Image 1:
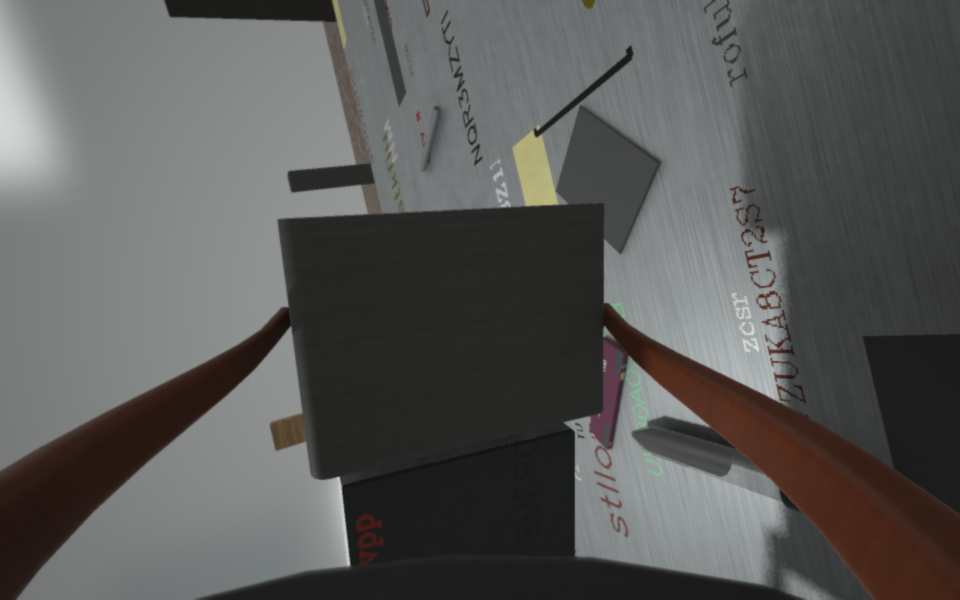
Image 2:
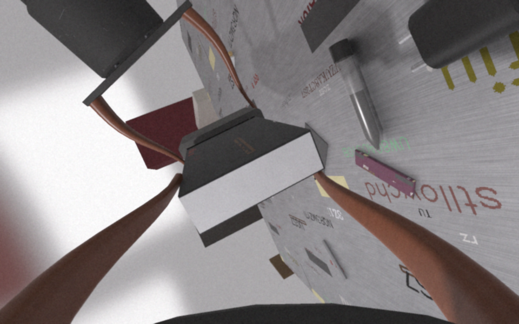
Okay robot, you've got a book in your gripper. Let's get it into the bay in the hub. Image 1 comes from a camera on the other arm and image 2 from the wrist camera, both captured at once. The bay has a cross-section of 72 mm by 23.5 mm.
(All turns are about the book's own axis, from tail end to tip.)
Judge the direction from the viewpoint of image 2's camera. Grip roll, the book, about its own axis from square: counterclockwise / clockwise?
Counterclockwise
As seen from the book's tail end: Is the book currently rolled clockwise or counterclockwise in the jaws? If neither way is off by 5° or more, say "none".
Counterclockwise
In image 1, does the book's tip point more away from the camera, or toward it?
Toward
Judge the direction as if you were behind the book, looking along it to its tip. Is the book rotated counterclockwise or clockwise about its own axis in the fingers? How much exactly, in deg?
Counterclockwise, 22°
